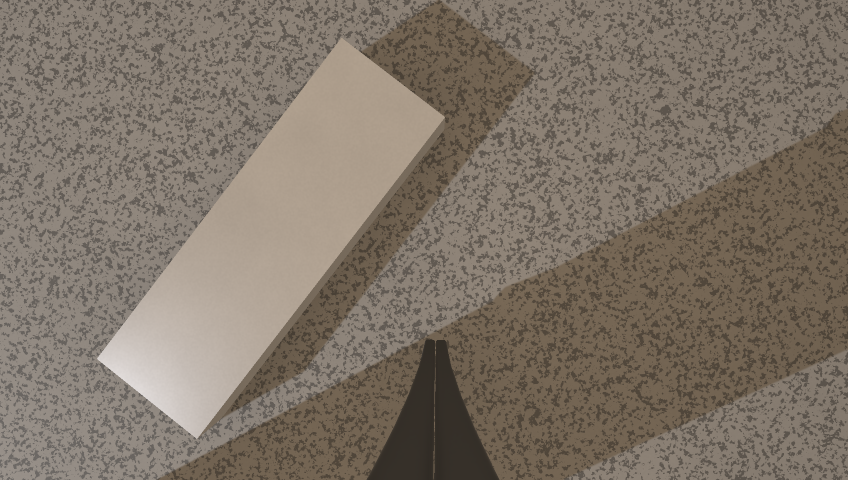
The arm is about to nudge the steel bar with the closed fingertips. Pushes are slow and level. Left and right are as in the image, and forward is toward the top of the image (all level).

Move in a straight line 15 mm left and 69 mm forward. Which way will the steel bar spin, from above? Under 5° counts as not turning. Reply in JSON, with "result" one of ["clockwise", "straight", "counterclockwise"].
{"result": "counterclockwise"}

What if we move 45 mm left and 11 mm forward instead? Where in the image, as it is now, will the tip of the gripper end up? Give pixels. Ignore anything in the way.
[289, 325]
